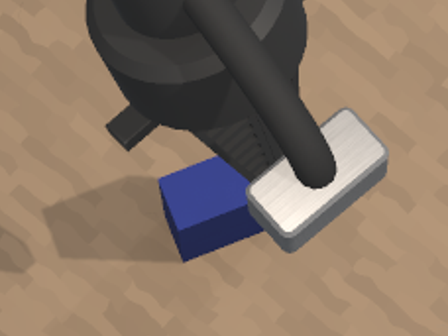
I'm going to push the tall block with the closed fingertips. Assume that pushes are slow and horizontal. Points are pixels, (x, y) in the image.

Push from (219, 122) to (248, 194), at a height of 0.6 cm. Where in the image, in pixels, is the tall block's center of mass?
(215, 206)

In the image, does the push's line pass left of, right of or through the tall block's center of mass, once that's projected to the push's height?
Right of it

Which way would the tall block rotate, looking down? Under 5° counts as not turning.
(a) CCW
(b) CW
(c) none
b
